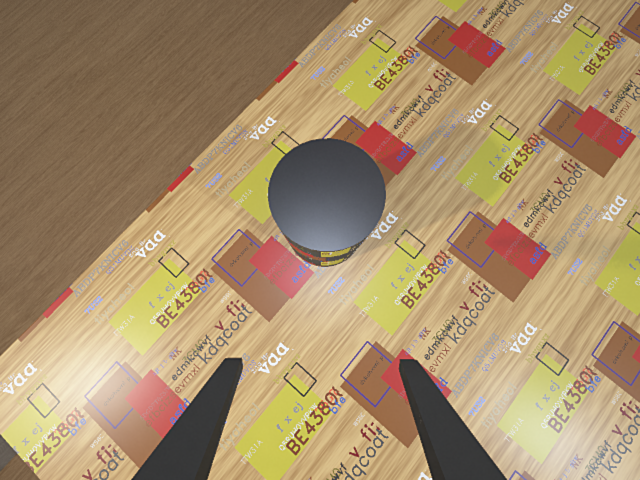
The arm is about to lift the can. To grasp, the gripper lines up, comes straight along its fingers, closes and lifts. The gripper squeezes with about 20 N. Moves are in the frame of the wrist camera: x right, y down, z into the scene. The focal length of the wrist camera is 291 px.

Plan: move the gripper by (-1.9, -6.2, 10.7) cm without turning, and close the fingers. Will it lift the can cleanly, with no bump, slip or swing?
No.

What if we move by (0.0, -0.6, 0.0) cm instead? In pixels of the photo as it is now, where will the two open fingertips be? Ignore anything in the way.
(242, 346) and (399, 348)

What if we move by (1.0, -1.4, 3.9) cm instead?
(279, 305) and (397, 306)

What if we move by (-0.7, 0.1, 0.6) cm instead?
(230, 358) and (380, 360)

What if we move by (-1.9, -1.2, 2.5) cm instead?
(218, 317) and (348, 318)

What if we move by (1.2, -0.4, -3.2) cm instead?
(254, 391) and (467, 393)

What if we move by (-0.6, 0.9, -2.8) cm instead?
(200, 427) and (403, 429)

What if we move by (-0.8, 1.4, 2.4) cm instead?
(238, 369) and (369, 370)
